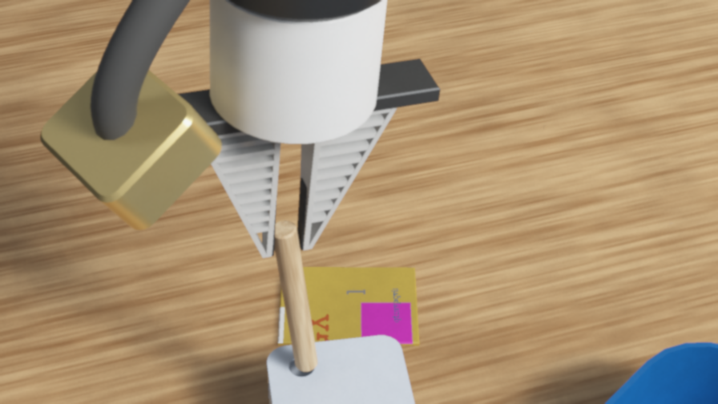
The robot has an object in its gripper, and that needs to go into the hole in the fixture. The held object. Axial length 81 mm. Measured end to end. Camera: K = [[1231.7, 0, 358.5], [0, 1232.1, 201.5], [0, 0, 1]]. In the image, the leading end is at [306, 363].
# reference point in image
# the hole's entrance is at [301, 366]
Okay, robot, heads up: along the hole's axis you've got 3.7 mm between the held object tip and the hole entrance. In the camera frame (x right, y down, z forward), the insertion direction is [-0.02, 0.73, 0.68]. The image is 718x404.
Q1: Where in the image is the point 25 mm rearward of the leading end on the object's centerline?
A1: [300, 324]

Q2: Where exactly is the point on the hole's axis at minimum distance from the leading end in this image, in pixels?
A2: [301, 361]

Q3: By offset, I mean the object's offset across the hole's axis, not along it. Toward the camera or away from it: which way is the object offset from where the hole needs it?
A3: Toward

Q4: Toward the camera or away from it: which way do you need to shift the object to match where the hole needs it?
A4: Away

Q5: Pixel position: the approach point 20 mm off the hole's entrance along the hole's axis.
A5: [300, 335]

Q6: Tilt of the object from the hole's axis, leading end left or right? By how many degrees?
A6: 5° right

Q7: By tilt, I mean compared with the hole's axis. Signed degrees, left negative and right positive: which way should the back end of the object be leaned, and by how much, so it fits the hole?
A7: +5°

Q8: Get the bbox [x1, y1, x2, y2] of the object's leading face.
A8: [297, 356, 316, 371]

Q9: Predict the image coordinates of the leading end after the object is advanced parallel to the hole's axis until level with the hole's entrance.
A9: [306, 369]

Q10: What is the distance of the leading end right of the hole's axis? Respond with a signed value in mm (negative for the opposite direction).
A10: 2.1

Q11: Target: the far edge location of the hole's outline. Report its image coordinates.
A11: [301, 357]

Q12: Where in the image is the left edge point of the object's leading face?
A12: [297, 364]

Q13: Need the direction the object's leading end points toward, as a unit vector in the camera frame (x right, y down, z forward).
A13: [0.08, 0.71, 0.70]

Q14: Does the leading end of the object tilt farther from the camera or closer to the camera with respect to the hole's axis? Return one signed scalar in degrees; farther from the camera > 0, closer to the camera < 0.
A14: 2

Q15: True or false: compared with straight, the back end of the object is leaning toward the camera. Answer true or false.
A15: true

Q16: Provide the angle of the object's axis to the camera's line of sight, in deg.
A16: 38

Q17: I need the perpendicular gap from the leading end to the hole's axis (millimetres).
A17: 2.5
